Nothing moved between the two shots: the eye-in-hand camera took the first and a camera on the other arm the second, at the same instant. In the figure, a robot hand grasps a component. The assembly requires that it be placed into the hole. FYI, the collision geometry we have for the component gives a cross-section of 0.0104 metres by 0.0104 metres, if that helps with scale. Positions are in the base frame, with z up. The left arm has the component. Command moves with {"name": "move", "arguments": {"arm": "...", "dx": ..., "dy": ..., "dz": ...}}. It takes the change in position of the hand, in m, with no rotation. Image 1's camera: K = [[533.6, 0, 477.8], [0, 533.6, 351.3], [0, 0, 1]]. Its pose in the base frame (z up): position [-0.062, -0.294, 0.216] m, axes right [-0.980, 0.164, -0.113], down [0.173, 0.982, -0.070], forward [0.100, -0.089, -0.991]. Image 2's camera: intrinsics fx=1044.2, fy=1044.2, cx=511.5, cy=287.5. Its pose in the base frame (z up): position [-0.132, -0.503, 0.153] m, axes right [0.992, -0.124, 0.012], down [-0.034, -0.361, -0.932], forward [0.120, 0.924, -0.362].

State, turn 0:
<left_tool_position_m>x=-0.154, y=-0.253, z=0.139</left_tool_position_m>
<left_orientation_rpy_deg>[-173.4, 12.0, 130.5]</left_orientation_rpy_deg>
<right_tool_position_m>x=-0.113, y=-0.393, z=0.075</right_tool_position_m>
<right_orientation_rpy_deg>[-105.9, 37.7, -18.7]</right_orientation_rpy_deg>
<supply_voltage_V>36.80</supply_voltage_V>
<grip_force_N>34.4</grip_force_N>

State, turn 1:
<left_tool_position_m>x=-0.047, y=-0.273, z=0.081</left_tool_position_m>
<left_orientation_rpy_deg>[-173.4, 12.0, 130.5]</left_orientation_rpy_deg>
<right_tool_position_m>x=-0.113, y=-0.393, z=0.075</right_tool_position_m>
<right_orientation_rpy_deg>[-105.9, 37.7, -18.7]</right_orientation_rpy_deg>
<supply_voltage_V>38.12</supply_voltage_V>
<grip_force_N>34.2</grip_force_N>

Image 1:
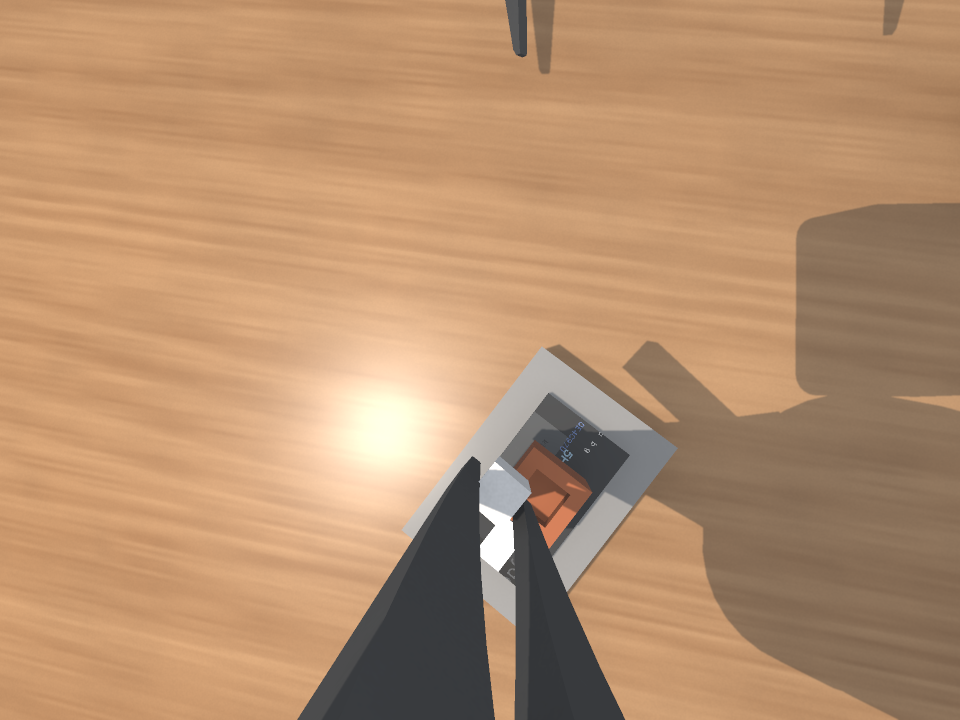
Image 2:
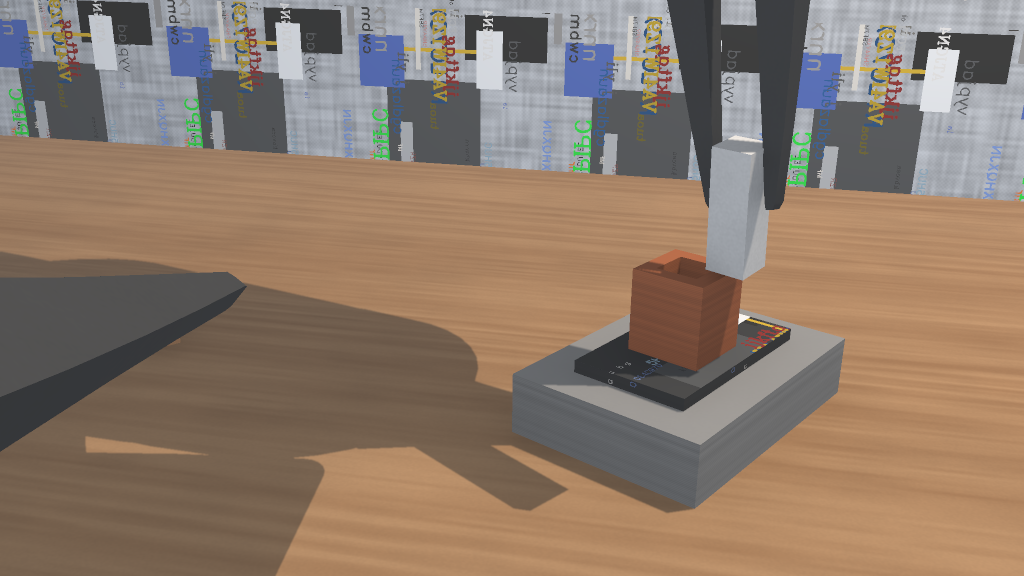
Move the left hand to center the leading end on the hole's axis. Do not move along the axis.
{"name": "move", "arguments": {"arm": "left", "dx": -0.010, "dy": 0.006, "dz": 0.000}}

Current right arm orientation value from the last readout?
[-105.9, 37.7, -18.7]

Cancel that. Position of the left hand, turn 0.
x=-0.154, y=-0.253, z=0.139
